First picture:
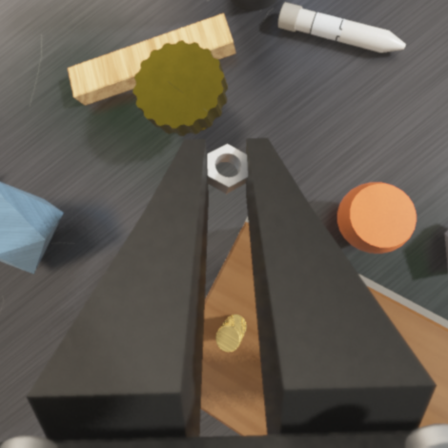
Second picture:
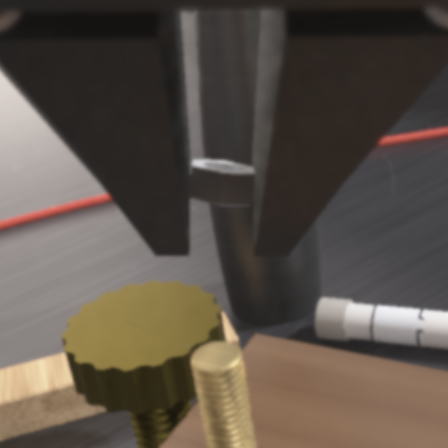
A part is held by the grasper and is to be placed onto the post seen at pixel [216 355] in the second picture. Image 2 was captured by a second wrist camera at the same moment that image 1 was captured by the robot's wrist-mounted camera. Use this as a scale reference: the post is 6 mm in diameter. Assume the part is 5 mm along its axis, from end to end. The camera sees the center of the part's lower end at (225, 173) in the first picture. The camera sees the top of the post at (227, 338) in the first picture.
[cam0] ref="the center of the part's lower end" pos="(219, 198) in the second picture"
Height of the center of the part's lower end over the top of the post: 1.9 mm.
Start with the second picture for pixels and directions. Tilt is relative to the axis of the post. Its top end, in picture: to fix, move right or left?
left
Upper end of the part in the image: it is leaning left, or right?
right
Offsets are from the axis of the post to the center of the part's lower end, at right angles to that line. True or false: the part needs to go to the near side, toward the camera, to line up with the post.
True
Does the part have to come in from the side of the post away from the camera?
Yes
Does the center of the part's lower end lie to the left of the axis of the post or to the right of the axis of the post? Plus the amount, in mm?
Right, 3.7 mm
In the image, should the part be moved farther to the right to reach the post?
No
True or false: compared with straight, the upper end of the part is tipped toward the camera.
False
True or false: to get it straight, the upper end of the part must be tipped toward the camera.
True
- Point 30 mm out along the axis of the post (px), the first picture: (202, 382)
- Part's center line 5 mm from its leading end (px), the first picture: (228, 165)
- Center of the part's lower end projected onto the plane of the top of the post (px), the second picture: (221, 210)
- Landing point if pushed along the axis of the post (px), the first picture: (226, 174)
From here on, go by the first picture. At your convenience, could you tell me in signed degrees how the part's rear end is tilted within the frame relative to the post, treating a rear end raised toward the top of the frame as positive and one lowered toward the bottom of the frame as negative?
+13.0°
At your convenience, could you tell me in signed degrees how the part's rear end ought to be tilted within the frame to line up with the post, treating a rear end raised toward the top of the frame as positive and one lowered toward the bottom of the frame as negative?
-13.0°
